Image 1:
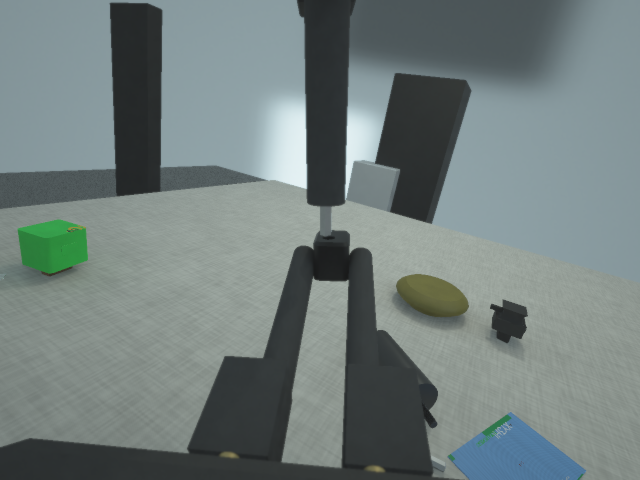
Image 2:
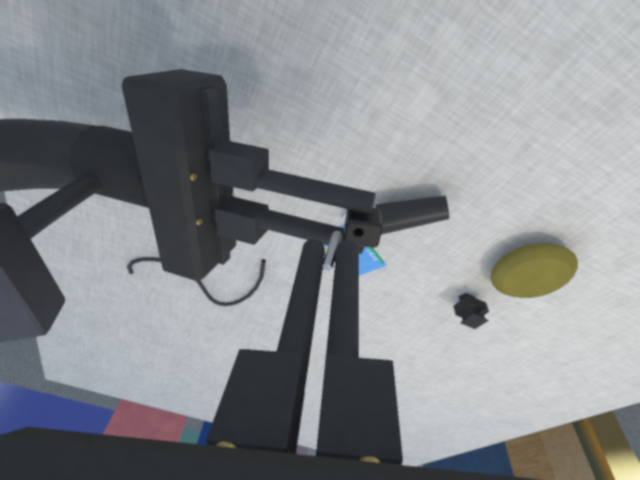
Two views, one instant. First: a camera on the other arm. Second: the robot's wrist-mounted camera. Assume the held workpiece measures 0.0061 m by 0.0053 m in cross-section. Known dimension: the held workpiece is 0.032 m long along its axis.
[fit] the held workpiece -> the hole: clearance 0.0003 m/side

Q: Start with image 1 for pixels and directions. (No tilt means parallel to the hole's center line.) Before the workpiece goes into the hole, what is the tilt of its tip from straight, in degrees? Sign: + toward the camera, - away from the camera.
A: -7°
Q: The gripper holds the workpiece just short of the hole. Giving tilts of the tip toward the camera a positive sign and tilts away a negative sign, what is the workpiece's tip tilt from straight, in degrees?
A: -7°
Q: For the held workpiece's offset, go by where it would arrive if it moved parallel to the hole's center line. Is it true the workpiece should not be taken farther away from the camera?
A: No
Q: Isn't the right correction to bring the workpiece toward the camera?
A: No
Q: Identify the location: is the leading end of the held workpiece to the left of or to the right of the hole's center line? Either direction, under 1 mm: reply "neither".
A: Left
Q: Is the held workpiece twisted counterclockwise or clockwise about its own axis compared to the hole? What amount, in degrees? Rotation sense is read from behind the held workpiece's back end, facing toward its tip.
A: 0°
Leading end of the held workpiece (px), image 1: [325, 234]
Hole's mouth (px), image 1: [328, 237]
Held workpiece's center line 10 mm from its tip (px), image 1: [325, 214]
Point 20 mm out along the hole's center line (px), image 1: [328, 200]
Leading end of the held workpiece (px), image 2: [337, 234]
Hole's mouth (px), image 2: [358, 232]
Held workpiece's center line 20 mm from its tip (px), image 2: [331, 253]
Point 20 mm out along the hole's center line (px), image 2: [358, 251]
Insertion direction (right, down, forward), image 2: [0.10, -0.55, 0.83]
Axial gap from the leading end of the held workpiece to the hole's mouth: 6 mm
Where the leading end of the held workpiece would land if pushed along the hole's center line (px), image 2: [338, 229]
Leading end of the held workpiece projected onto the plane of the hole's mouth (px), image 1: [325, 246]
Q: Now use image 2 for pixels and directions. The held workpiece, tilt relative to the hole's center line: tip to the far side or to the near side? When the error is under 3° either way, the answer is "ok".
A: ok
